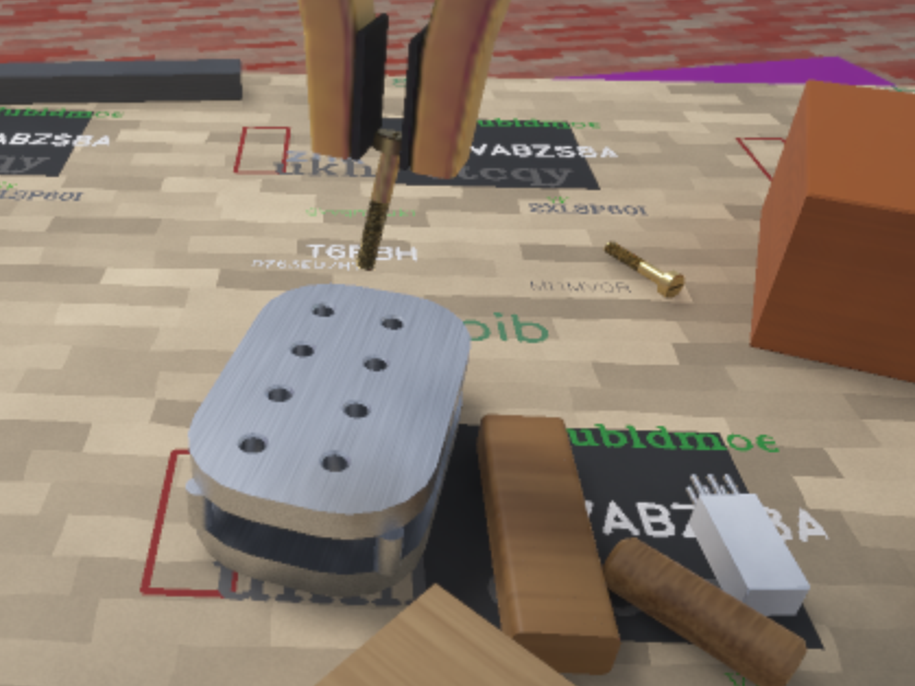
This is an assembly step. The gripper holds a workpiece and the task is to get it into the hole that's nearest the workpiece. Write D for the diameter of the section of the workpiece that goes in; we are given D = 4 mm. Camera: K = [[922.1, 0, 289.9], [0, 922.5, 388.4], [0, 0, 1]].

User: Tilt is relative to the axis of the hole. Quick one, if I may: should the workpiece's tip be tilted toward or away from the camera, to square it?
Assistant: Away

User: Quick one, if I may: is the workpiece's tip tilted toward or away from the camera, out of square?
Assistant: Toward

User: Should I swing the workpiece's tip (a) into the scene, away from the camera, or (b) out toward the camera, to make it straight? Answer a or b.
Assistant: a

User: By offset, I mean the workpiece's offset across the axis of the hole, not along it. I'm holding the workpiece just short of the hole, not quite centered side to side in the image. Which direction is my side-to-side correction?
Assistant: Rightward.

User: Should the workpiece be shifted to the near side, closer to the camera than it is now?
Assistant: No

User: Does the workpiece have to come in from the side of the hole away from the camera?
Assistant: No

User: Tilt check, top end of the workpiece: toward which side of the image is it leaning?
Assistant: Right
